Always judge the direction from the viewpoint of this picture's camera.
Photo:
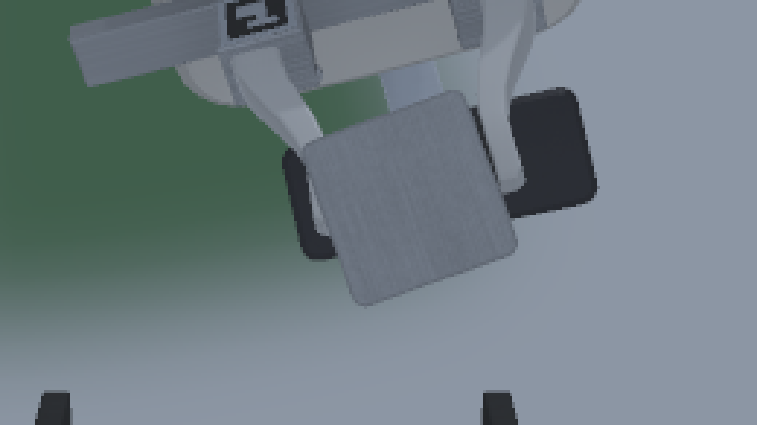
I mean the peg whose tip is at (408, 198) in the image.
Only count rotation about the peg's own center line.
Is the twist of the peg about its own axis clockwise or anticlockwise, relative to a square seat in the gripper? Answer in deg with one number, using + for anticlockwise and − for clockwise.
6

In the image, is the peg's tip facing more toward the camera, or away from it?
toward
